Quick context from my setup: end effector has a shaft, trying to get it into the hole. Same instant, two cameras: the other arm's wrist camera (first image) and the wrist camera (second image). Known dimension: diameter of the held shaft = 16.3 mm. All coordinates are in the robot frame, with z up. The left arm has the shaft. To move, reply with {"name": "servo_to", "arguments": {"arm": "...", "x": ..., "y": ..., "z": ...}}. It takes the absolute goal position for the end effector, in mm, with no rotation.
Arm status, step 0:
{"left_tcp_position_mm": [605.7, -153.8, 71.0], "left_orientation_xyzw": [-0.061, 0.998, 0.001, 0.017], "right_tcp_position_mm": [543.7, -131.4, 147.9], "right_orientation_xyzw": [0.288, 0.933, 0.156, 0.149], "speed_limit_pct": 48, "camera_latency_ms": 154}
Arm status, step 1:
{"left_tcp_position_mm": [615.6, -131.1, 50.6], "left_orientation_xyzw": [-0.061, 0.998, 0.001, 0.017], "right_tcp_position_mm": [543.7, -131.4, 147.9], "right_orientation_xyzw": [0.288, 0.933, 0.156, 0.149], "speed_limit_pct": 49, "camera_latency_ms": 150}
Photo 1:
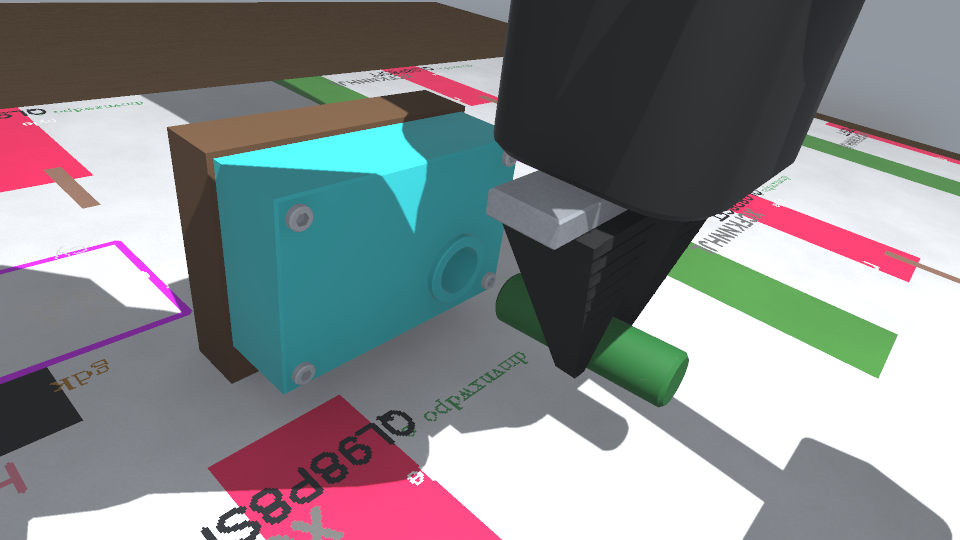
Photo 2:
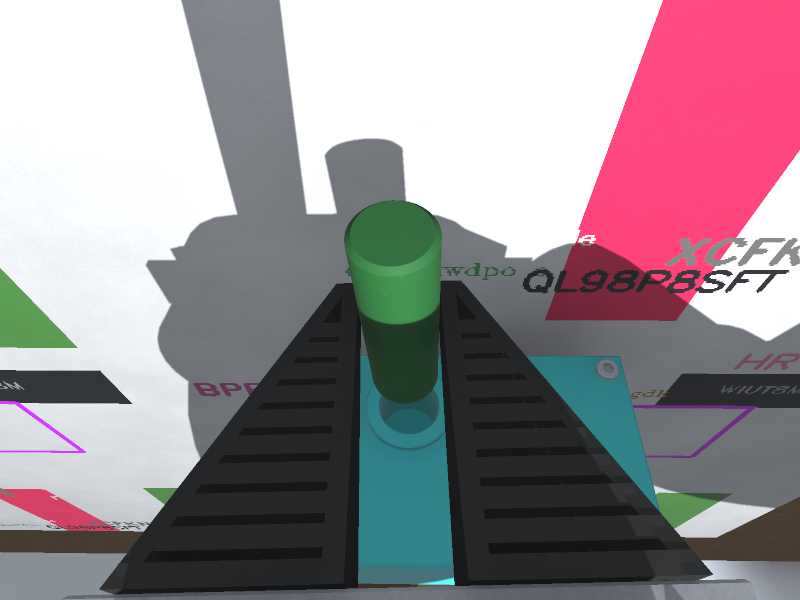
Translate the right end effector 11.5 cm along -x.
{"name": "servo_to", "arguments": {"arm": "right", "x": 428.7, "y": -131.4, "z": 147.9}}
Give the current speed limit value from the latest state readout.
49%
